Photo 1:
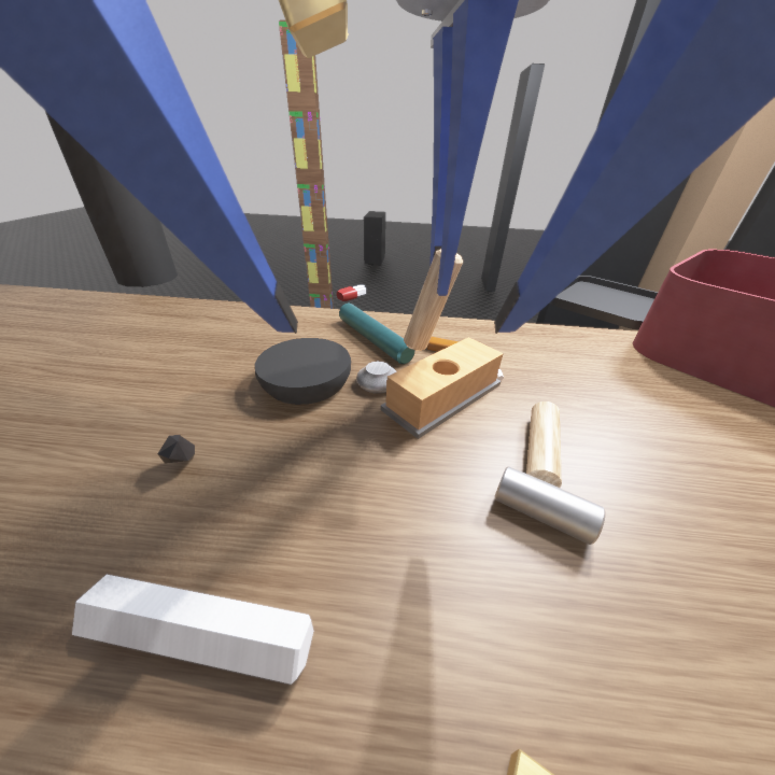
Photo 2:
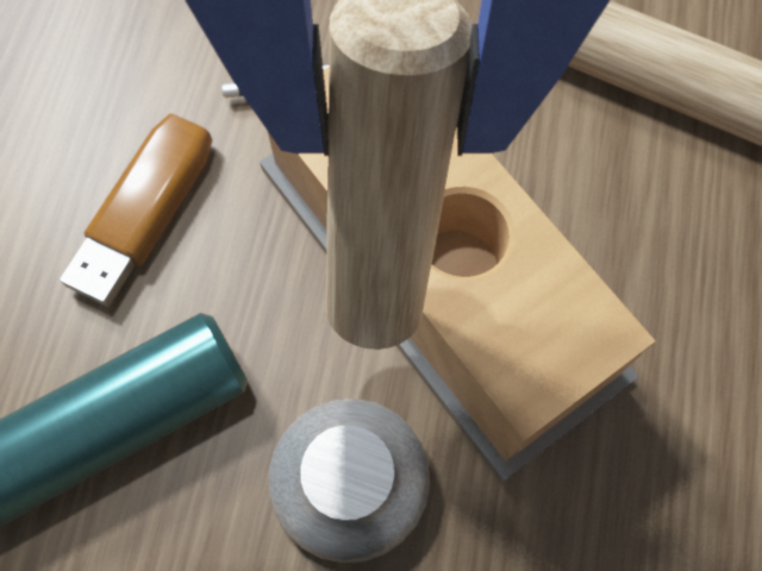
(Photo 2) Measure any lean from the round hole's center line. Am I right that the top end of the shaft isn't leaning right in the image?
No

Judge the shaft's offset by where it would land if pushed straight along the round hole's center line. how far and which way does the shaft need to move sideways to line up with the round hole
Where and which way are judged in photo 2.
15.7 mm right

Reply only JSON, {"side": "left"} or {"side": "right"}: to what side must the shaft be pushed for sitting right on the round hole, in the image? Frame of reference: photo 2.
{"side": "right"}

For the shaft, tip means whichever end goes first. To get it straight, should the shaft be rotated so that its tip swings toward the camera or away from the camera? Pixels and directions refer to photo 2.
Away from the camera

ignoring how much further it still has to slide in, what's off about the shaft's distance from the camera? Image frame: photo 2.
it's too close

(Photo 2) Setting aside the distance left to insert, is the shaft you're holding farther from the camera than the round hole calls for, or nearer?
Nearer
